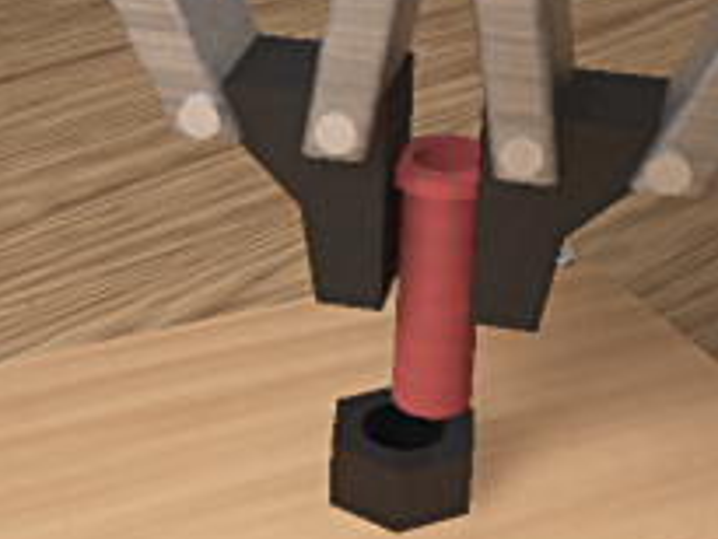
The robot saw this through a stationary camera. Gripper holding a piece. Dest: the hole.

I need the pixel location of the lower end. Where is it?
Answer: [431, 395]
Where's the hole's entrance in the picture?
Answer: [403, 425]
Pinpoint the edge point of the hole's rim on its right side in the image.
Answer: [446, 428]
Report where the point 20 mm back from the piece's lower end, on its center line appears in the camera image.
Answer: [440, 249]
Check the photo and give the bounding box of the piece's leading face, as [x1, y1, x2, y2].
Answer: [391, 373, 471, 417]
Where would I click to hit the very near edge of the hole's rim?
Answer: [402, 450]
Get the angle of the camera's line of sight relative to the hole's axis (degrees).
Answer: 56.0°
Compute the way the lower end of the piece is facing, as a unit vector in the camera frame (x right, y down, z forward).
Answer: [-0.03, 0.90, 0.44]
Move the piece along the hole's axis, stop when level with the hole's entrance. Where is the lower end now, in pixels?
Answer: [429, 441]
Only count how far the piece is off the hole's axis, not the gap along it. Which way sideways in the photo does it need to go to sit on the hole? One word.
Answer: left
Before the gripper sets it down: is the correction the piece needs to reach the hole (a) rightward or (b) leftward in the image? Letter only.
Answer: b
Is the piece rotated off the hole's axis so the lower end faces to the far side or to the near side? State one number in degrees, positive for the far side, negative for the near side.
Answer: 0.0
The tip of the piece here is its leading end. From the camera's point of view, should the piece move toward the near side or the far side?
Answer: Toward the far side.
